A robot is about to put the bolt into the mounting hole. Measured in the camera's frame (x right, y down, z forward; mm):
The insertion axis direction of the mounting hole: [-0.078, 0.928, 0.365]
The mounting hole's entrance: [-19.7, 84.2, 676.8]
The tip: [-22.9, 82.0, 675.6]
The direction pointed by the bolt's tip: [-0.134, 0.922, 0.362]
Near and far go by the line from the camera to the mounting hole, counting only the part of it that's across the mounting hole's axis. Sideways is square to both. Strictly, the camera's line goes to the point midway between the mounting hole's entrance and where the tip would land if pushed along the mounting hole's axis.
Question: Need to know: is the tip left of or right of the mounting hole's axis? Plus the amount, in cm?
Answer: left, 0.34 cm
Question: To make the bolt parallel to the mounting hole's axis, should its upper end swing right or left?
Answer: left
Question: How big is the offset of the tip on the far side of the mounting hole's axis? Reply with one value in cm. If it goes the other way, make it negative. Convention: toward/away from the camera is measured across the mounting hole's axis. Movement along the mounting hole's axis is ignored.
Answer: -0.03
